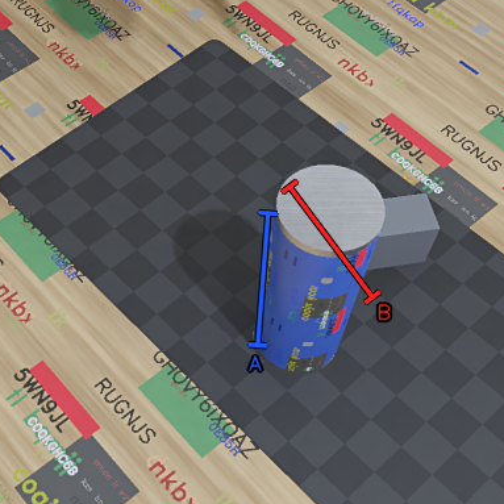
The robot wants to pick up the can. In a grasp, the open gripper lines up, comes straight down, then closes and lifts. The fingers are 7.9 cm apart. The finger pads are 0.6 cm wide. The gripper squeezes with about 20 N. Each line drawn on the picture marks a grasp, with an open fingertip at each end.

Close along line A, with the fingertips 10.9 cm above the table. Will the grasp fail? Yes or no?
Yes
